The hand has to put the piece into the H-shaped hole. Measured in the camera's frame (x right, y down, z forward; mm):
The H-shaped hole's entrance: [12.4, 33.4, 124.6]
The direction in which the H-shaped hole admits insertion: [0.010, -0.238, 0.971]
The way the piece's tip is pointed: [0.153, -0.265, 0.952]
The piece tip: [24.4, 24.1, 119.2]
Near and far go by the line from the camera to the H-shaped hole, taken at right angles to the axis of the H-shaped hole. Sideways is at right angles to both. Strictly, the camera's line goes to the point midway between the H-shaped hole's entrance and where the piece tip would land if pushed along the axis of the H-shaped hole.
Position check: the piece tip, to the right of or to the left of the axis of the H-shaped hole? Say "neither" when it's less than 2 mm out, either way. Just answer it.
right
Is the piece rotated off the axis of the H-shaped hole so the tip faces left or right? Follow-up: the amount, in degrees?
right, 8.4°
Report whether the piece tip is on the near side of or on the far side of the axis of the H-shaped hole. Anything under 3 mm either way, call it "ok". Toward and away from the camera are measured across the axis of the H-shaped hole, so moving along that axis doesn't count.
near side
